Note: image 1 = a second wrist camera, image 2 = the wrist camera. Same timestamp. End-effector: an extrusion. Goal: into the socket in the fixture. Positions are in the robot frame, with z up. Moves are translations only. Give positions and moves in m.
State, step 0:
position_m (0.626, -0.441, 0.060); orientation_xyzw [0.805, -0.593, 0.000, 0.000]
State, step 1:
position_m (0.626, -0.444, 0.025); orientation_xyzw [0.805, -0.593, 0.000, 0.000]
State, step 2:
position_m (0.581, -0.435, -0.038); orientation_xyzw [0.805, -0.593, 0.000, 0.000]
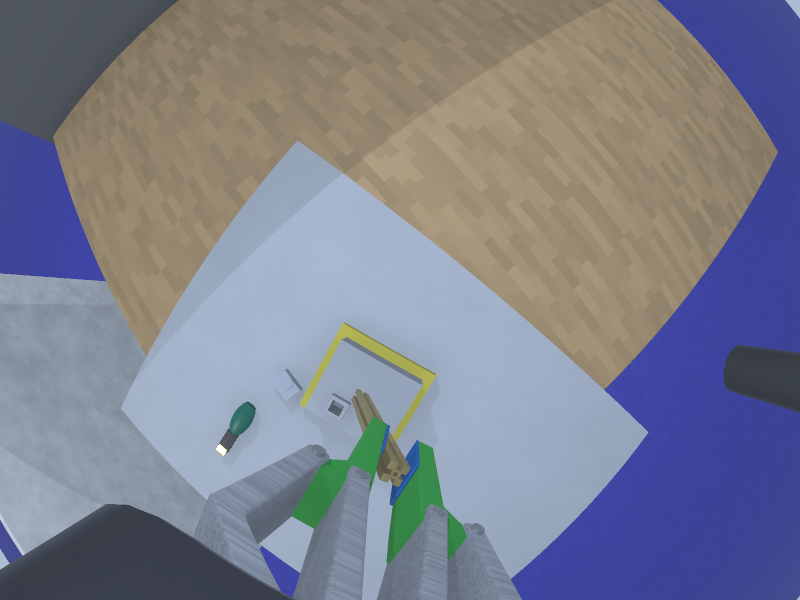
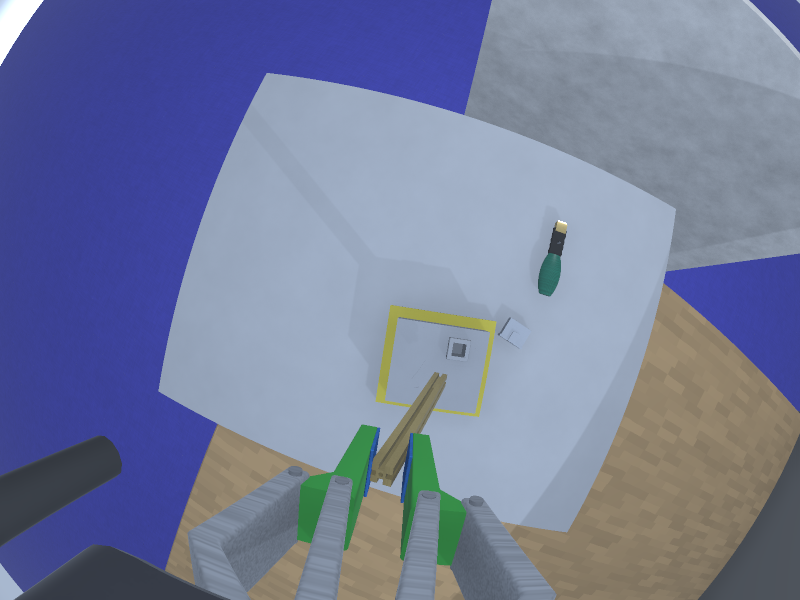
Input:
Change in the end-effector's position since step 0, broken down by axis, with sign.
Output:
(-0.045, 0.006, -0.098)
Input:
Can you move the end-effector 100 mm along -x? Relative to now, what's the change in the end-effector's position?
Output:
(-0.100, 0.000, 0.000)
